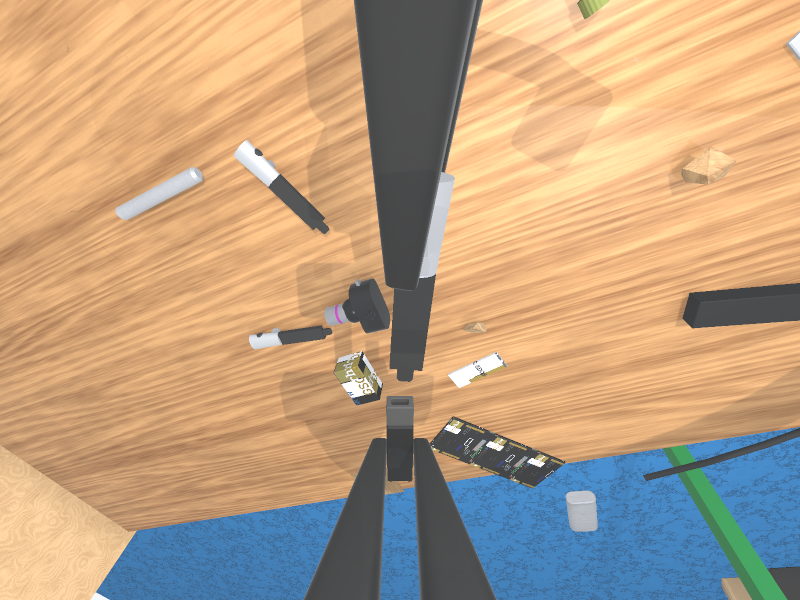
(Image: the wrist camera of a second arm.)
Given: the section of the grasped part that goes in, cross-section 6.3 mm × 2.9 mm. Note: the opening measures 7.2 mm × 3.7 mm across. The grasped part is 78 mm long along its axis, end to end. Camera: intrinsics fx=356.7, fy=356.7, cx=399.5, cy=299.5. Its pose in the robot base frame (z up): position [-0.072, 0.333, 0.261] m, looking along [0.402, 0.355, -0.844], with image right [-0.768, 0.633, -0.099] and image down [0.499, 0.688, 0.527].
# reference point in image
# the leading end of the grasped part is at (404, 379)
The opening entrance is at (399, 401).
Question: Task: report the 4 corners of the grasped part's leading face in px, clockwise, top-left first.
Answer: (398, 376), (410, 377), (410, 381), (398, 381)

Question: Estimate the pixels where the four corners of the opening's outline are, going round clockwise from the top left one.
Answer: (391, 398), (408, 398), (409, 404), (390, 404)

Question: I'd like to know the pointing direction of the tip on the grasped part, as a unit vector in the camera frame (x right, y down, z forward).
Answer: [-0.06, 0.80, 0.60]

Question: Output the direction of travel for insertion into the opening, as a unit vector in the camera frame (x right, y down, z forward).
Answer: [0.00, 0.92, 0.39]

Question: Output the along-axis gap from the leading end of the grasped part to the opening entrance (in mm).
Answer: 9.9 mm

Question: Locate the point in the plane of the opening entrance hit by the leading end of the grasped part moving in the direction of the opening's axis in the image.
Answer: (404, 400)

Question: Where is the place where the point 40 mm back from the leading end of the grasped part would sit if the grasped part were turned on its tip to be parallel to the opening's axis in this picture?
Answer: (405, 282)

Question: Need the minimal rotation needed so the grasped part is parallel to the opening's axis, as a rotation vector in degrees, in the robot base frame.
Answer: [10, -9, 5]

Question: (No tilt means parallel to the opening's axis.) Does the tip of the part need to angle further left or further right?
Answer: Further right

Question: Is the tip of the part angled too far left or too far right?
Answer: Too far left

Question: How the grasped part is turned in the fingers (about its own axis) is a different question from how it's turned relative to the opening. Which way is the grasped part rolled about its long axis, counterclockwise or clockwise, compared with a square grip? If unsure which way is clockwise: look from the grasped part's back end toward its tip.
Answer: counterclockwise

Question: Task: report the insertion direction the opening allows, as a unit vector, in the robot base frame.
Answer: [0.62, 0.77, 0.15]

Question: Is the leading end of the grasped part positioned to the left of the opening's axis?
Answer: no

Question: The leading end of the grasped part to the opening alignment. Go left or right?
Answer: left

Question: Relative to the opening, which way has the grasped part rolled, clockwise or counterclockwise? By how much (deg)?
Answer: clockwise, 2°

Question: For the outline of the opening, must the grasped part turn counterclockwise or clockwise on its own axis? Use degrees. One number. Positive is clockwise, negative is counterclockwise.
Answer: -2

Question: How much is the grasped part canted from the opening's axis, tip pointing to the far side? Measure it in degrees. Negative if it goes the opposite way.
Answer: 14

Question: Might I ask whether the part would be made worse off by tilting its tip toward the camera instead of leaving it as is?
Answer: No

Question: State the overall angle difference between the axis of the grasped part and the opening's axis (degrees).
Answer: 14°
